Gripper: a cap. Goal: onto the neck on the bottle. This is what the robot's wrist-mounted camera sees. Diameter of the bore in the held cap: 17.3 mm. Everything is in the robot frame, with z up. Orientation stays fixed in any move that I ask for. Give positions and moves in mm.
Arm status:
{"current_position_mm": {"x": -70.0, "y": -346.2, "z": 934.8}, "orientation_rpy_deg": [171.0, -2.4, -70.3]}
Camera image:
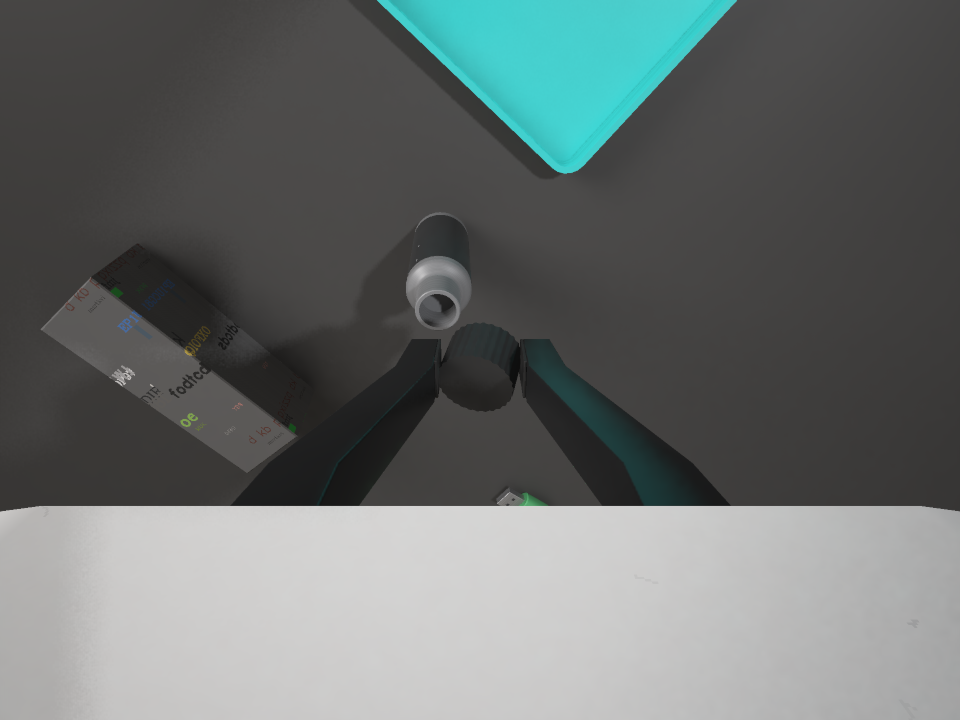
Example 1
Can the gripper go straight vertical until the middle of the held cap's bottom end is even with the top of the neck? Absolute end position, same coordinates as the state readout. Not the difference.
{"x": -70.0, "y": -346.2, "z": 901.9}

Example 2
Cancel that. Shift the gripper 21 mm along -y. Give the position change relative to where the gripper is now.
{"x": 0.0, "y": -21.0, "z": 0.0}

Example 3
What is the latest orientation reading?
[171.0, -2.4, -70.3]
